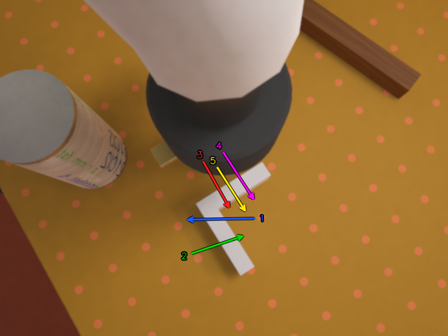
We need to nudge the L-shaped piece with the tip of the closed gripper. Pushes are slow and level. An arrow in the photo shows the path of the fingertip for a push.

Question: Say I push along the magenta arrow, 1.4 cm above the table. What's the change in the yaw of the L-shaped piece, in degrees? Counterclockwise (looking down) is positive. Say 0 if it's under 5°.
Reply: -21
